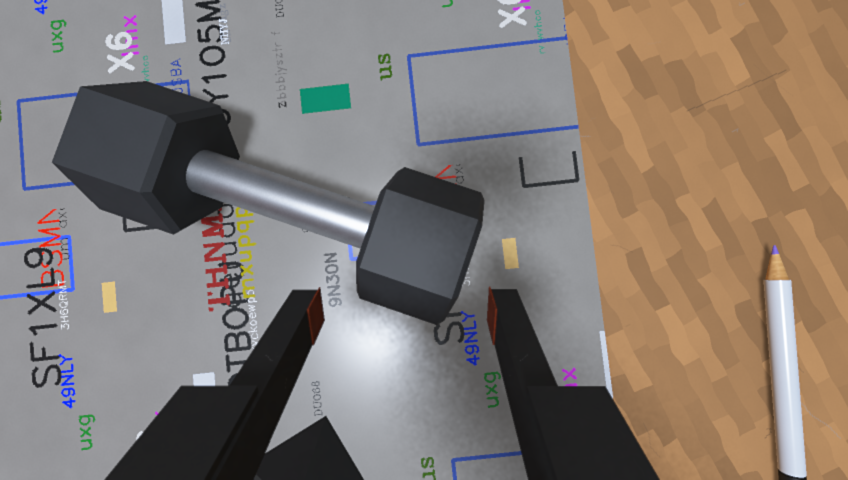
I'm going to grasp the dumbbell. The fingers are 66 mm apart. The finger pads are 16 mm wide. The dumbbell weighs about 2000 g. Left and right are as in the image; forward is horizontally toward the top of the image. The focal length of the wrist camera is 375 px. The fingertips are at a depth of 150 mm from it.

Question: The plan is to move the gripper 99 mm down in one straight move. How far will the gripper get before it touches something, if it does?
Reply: About 78 mm
